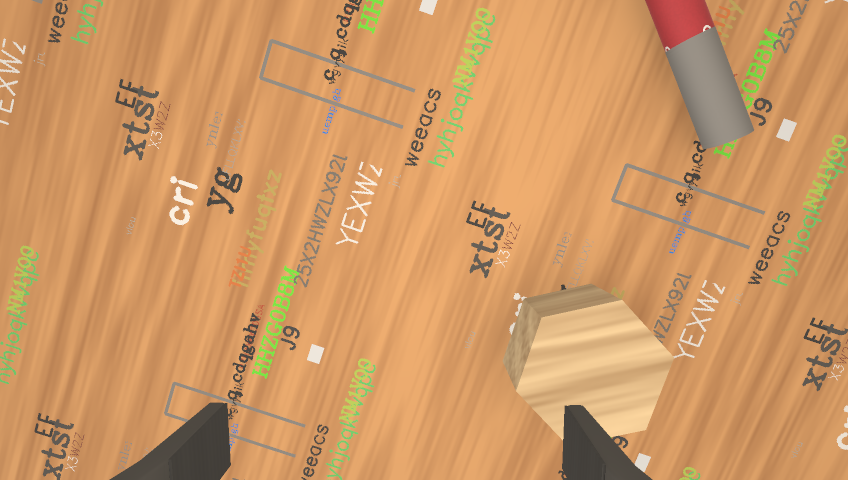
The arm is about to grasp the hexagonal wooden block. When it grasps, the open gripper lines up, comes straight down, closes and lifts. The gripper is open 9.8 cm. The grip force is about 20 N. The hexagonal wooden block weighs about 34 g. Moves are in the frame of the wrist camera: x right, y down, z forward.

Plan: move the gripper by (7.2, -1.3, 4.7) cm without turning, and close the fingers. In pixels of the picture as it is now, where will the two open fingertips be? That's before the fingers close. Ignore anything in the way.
(459, 346) and (696, 348)

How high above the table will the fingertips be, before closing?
0.5 cm

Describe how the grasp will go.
It's held firmly, and lifts cleanly.

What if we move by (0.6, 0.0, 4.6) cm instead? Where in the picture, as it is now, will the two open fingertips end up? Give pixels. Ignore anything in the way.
(300, 378) and (538, 380)

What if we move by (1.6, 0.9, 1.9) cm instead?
(303, 431) and (589, 433)

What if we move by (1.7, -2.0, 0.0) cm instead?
(287, 366) and (622, 368)

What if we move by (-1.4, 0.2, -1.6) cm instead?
(139, 475) and (528, 479)

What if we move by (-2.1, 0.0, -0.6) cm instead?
(143, 445) and (496, 448)

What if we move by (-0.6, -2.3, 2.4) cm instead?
(247, 336) and (523, 337)

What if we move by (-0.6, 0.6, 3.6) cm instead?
(260, 403) and (513, 405)

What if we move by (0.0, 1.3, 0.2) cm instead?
(232, 474) and (560, 478)
